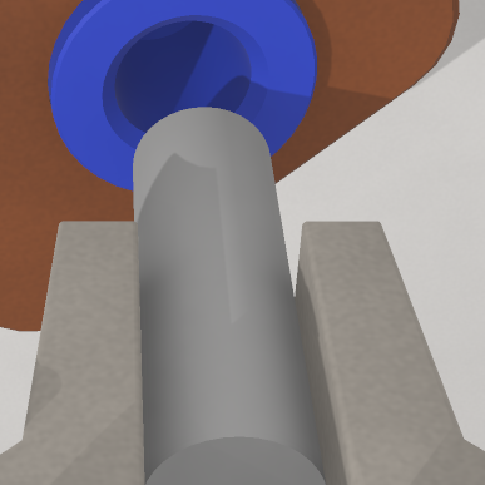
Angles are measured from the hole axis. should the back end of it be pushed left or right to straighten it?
right
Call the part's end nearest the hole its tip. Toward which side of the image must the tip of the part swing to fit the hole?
Left
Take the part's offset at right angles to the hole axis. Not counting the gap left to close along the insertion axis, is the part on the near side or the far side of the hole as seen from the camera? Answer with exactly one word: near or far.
far
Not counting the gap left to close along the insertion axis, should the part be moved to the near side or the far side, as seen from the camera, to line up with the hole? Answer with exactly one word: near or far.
near
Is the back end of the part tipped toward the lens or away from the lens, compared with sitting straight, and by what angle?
Toward the lens, 5.5°
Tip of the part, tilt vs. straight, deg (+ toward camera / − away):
-5.5°
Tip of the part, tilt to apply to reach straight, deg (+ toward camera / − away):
5.5°
